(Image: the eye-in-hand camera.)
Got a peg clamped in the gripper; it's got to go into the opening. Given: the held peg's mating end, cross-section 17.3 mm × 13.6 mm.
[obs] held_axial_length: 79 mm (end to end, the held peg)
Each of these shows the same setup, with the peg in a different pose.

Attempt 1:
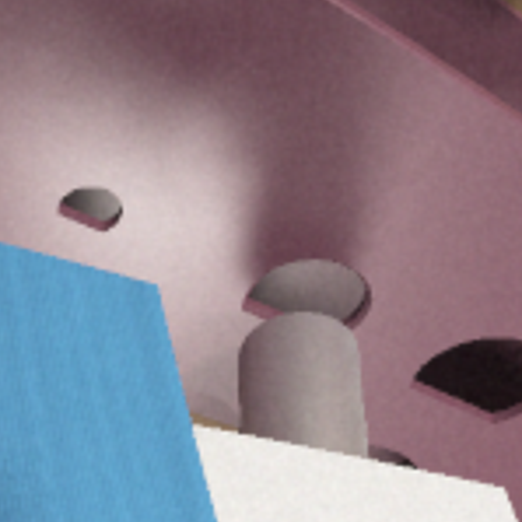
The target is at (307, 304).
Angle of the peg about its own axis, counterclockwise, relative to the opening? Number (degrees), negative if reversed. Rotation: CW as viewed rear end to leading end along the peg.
27
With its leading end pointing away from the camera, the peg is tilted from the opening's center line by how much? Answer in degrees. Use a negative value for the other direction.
6
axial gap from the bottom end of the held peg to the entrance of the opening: 0.0096 m

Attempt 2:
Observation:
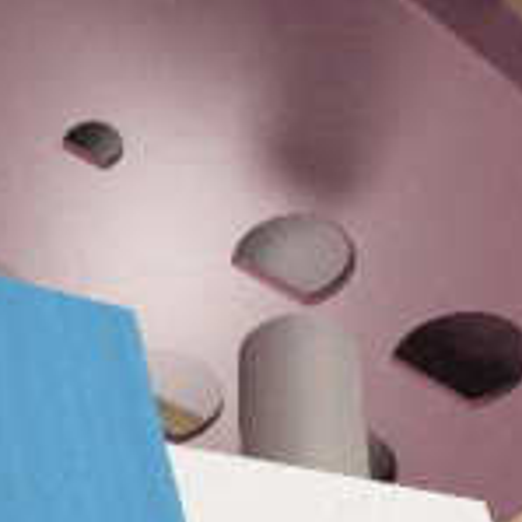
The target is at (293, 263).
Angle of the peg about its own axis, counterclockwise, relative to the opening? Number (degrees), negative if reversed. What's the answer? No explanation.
0
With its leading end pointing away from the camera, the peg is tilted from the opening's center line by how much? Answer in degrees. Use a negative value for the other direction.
0
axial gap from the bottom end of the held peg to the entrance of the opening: 0.0199 m

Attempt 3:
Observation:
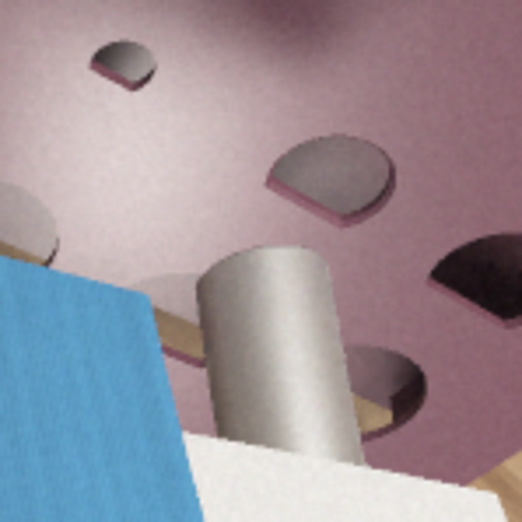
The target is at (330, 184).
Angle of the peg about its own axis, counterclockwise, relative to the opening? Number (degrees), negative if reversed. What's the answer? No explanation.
19
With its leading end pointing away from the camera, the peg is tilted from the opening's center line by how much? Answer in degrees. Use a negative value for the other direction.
-16
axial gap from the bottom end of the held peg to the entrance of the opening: 0.0255 m

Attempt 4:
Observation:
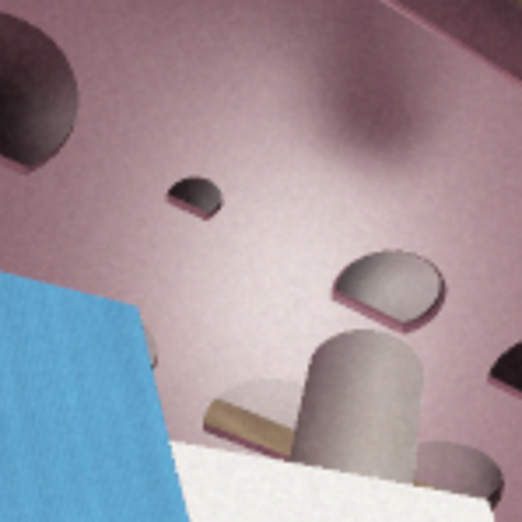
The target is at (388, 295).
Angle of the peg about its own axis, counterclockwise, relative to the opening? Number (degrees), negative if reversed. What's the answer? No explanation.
-4
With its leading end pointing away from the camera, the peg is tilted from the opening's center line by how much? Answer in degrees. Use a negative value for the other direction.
5
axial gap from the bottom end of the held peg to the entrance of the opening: 0.0271 m

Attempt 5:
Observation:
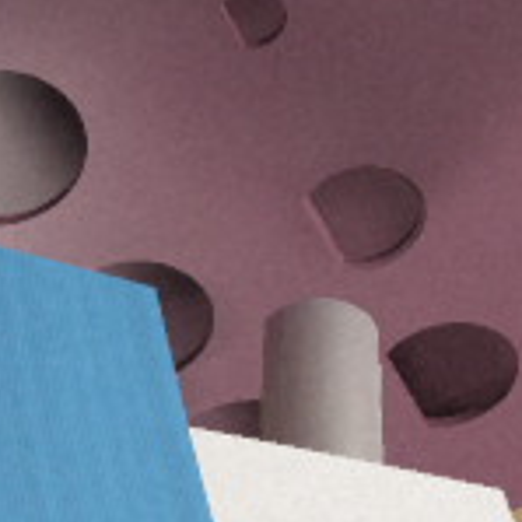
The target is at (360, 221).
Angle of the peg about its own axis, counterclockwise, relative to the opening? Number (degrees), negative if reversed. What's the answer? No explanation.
1
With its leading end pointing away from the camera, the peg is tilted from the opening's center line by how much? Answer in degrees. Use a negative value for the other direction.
-4
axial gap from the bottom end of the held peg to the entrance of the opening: 0.0138 m

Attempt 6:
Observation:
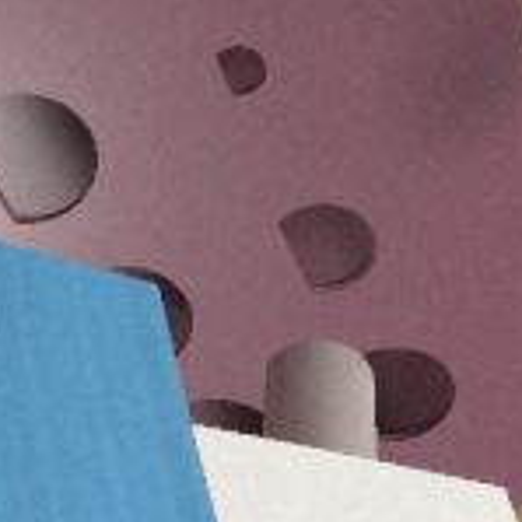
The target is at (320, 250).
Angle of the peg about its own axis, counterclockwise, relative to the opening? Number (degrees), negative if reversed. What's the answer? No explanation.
0
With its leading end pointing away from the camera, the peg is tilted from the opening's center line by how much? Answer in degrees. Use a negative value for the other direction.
2
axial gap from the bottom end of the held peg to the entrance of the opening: 0.0367 m

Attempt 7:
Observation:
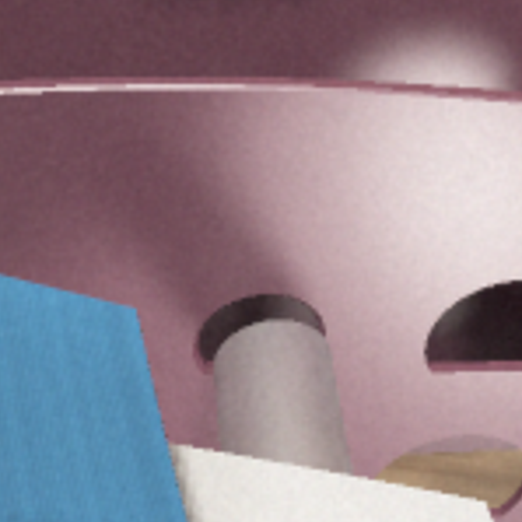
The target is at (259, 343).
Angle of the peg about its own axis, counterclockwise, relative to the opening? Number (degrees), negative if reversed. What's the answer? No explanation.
-32
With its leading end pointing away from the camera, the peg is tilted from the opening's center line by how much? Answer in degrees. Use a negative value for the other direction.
2
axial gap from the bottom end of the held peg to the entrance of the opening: 0.0027 m

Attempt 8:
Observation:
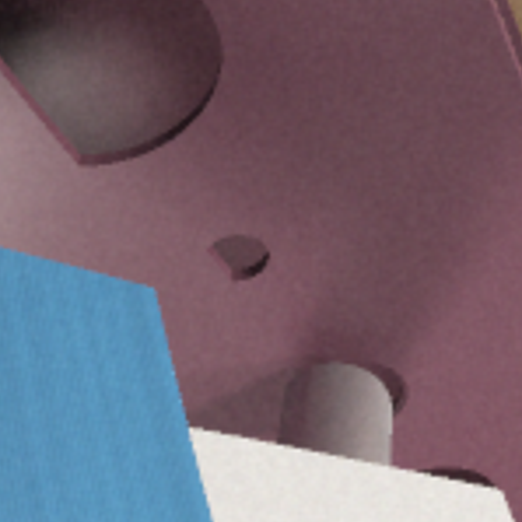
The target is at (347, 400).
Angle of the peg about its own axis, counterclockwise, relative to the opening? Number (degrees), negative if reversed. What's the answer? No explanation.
3
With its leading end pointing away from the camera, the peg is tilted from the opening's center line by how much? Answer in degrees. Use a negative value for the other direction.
18
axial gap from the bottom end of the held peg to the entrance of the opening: 0.0052 m
